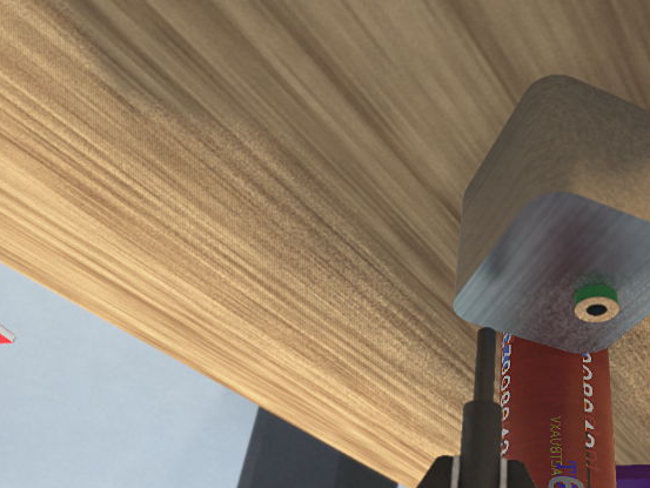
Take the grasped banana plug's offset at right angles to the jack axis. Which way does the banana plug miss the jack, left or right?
left
